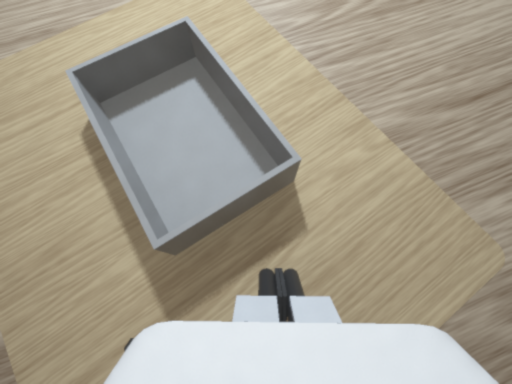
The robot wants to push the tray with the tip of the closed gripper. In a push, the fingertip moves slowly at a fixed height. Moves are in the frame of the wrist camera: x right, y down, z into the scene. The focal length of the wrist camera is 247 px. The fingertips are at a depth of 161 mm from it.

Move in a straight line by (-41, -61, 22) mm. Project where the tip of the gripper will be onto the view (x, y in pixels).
(219, 187)

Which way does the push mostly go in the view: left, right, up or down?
up

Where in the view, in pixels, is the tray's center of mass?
(184, 131)

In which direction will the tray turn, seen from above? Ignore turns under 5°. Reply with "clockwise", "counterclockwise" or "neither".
neither
